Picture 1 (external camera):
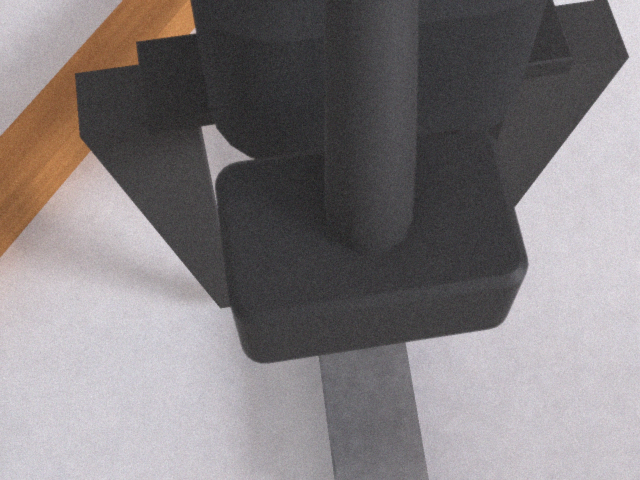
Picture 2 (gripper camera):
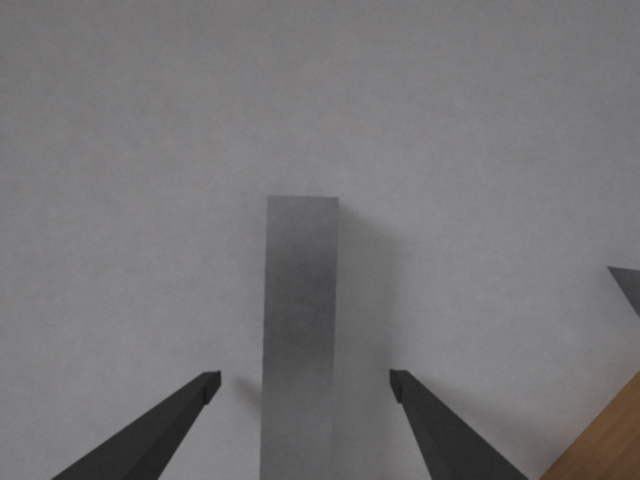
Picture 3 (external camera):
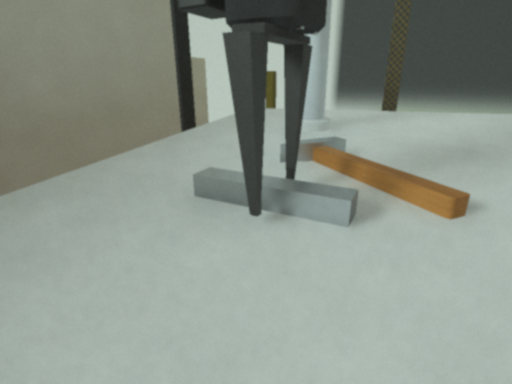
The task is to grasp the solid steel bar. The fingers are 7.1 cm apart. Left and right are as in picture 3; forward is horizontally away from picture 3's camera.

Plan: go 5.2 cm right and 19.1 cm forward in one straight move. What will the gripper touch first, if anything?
The solid steel bar
